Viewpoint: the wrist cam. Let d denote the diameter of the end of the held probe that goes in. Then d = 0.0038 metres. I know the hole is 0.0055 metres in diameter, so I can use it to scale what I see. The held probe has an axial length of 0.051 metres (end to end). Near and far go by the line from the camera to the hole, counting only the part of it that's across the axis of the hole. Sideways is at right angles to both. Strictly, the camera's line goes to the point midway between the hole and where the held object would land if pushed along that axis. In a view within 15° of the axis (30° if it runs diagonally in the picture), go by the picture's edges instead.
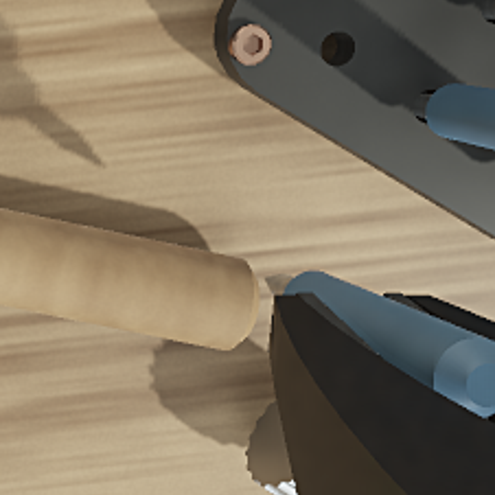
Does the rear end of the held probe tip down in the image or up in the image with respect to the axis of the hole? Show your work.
Tip at (265, 278)
50 mm back along its center line: (483, 383)
If it were straight, that would be at (467, 430)
The difference has a component of 49.7 px up in the image
At about 10.13 px/mm, that's 49.7 / 10.13 = 4.9 mm
Its rear end leans asin(4.9 / 50) = 6° that way, so its tip points down in the image
=> Up

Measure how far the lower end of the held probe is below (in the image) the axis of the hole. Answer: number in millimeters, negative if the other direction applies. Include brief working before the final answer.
Tip at (265, 278), hole at (337, 49)
Gap along the axis ≈ 10.8 mm
Pushed straight in, it lands at (239, 258)
Its miss has a component of 231.3 px down in the image
Scale that way ≈ 6.32 px/mm
Offset = 231.3 / 6.32 = 36.6 mm
=> 36.6

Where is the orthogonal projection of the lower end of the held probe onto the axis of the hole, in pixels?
(372, 52)
